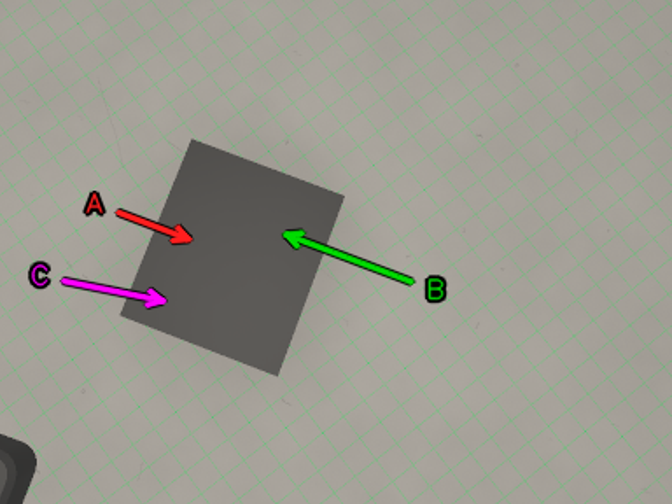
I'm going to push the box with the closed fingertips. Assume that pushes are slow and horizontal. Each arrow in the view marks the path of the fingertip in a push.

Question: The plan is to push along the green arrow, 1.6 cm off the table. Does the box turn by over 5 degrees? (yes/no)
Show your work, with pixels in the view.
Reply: The push goes from (411, 281) to (286, 234).
In the view, it goes mostly left.
The center of mass is at (234, 258).
The push's line passes above the center of mass.
Pushing left, above the center of mass, turns it counterclockwise.
Answer: yes
